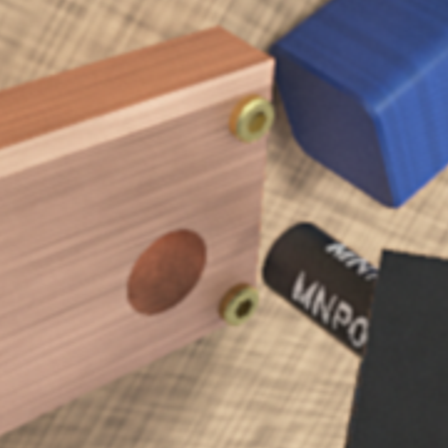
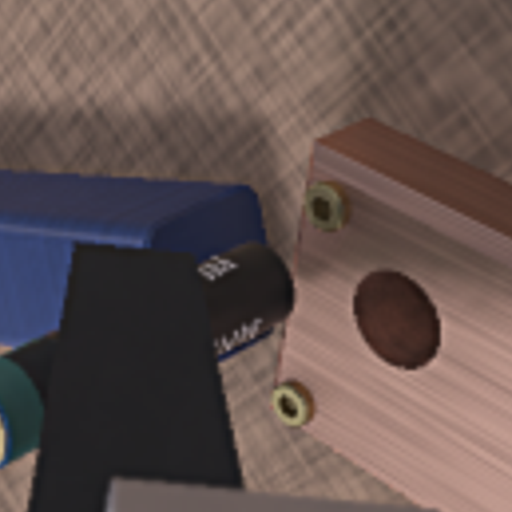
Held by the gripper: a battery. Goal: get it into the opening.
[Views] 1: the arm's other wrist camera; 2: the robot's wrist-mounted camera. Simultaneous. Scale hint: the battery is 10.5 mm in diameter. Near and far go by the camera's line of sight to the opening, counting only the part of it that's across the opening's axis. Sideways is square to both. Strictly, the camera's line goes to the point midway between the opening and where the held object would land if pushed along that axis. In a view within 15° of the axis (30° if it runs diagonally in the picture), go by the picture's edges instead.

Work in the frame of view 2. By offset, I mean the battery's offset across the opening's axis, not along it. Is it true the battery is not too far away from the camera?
No

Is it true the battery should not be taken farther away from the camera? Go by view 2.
Yes

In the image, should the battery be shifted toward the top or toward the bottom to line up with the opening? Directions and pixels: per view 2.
Toward the bottom

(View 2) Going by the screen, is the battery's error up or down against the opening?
The error is up on the screen.
